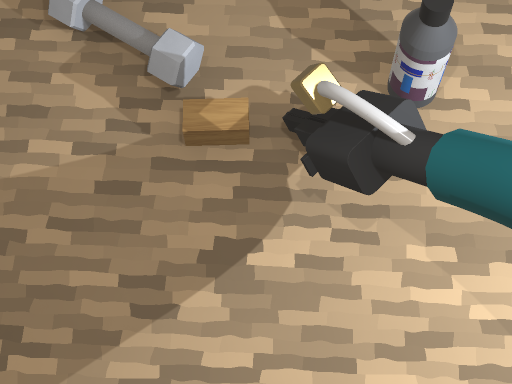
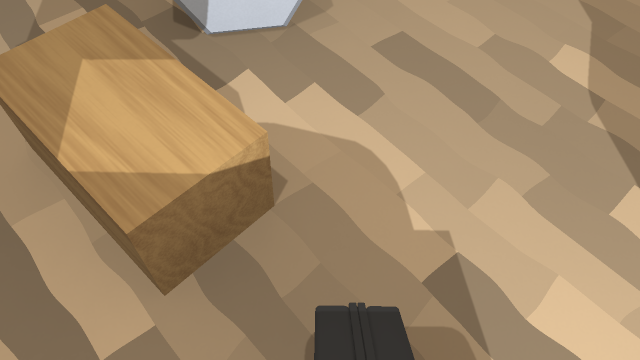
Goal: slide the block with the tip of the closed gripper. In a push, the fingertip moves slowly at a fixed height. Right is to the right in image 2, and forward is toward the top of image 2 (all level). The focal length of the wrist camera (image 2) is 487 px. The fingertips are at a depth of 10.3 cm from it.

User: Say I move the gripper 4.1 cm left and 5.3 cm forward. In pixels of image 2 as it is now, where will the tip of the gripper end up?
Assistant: (196, 145)

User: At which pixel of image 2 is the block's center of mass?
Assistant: (133, 141)

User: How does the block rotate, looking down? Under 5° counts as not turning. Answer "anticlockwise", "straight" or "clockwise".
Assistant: anticlockwise
